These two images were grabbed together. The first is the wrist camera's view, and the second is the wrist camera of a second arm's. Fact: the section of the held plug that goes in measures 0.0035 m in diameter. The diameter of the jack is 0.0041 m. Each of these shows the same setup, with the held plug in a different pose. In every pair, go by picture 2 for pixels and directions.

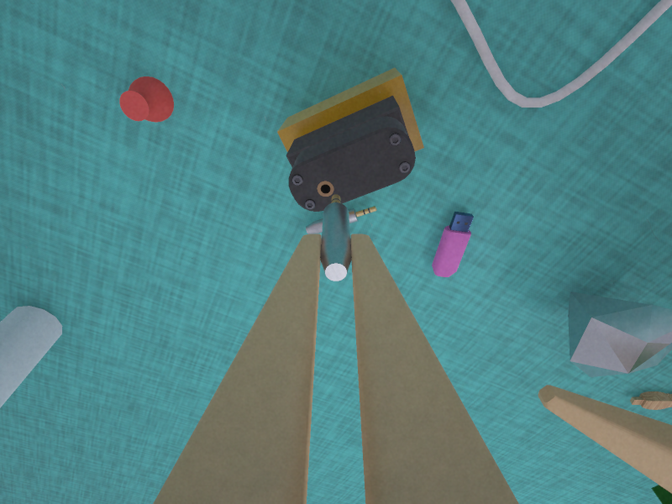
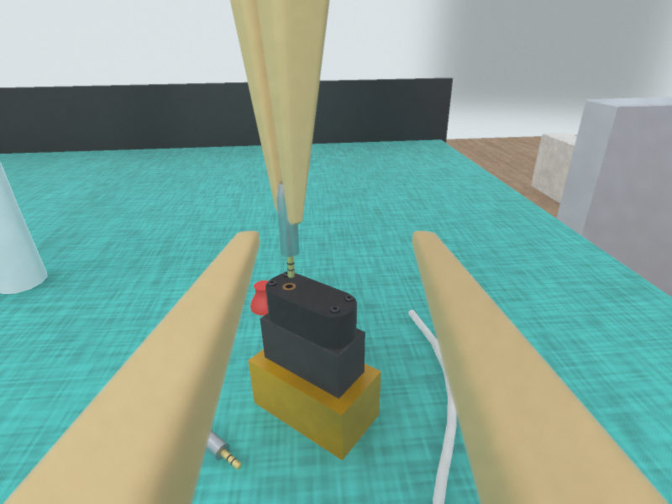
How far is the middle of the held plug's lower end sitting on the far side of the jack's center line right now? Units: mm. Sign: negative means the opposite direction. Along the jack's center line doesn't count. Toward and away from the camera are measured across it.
-4

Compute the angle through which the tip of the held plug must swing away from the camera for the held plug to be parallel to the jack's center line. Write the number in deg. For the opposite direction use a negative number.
-2.2
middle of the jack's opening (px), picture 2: [289, 286]

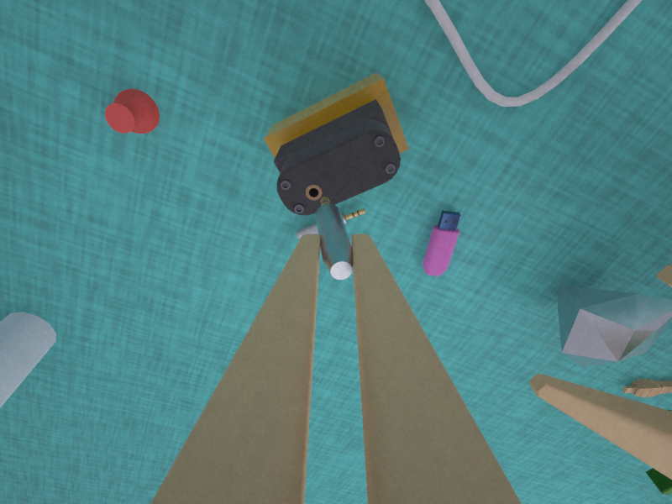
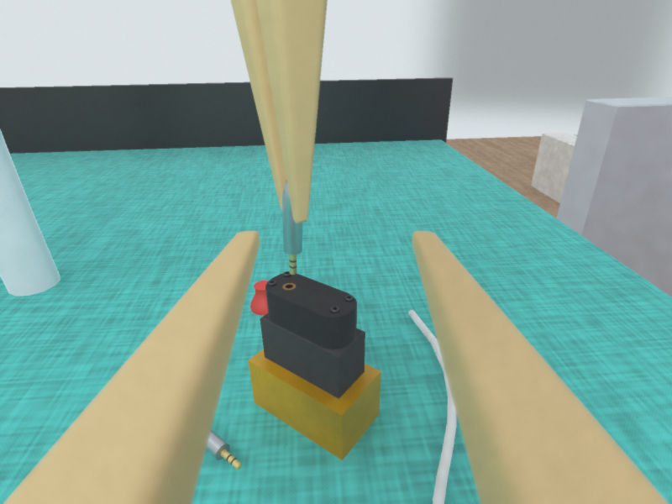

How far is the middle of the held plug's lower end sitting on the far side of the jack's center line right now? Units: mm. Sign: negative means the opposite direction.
-4

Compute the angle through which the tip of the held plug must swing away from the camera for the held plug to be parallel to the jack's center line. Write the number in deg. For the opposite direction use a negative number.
-6.1
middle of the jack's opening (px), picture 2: [289, 286]

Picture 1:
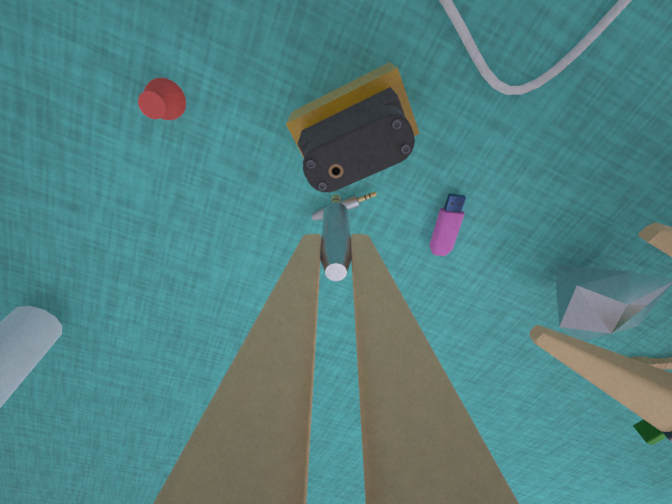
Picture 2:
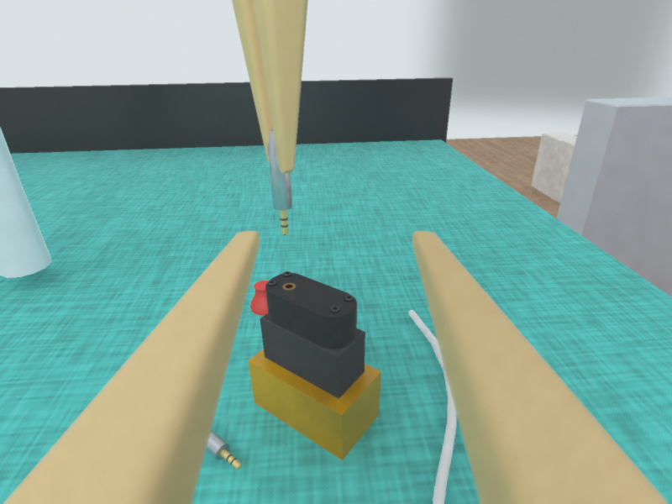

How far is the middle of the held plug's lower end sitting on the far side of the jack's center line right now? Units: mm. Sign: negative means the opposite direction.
0

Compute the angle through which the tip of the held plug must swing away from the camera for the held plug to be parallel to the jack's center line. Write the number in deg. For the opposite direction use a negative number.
0.0
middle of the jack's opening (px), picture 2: [289, 286]

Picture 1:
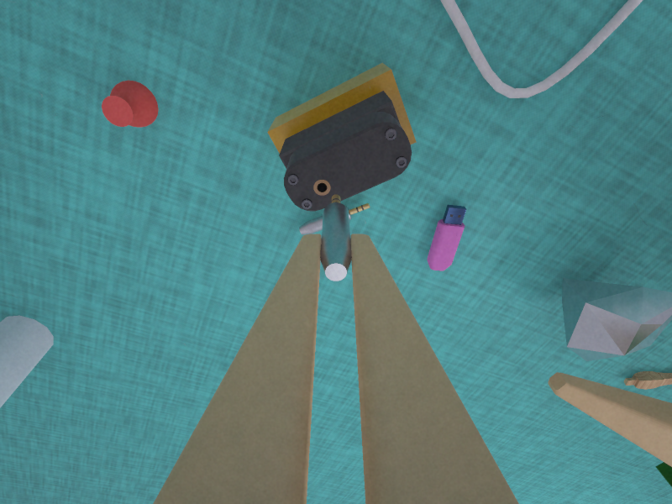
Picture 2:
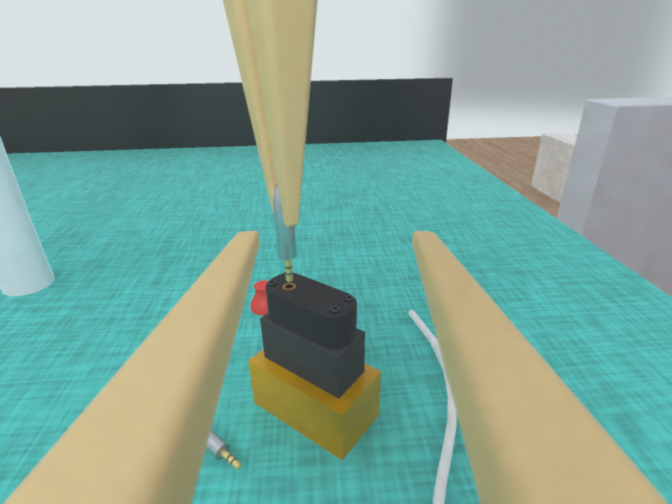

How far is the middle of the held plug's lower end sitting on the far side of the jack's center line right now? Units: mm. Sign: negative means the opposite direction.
-6

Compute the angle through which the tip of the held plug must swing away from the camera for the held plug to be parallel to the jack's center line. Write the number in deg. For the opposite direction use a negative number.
0.8
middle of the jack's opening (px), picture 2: [289, 286]

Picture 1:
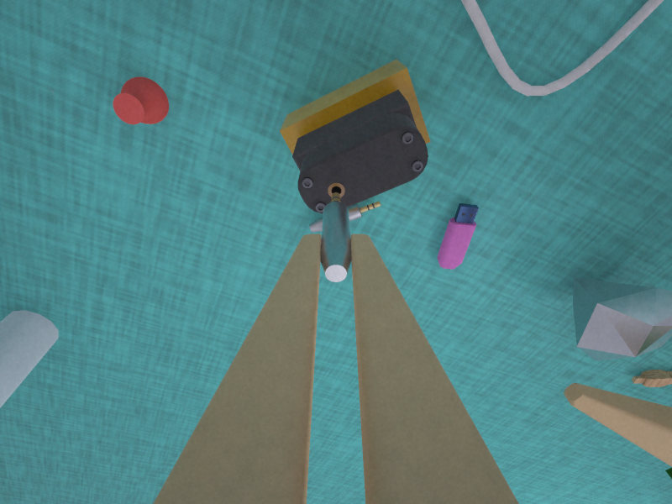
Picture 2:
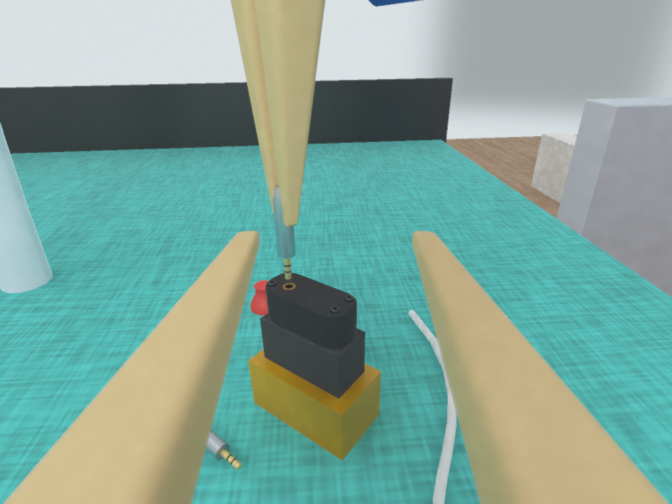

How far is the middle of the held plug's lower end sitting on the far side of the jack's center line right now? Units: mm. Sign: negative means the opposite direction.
0

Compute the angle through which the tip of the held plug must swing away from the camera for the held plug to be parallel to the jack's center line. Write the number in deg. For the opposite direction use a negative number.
0.1
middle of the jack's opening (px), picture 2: [289, 286]
